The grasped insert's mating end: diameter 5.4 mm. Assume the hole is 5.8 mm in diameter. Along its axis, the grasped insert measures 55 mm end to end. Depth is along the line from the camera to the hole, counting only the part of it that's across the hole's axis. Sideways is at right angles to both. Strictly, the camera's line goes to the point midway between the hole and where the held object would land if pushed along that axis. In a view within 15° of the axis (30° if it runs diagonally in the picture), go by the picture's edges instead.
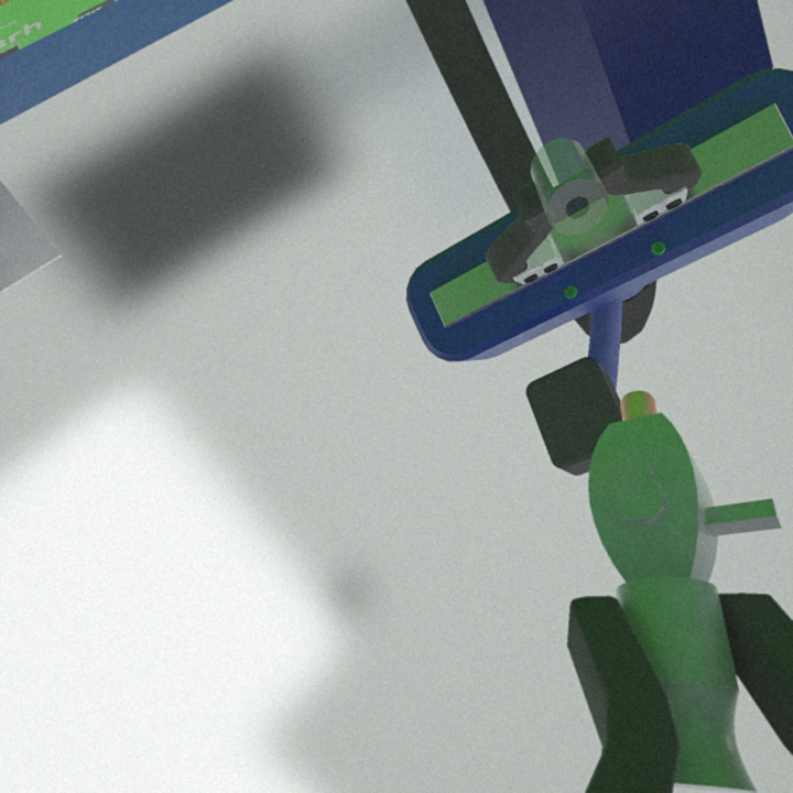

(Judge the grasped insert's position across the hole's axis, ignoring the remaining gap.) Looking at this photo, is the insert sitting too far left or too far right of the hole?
It's sitting too far left.
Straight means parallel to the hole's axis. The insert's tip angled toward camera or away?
toward
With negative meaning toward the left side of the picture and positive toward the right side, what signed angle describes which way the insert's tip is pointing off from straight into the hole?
+11°
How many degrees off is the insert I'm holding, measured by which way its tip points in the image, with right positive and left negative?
11°
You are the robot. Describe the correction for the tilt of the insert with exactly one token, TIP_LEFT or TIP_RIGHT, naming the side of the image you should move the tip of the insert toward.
TIP_LEFT
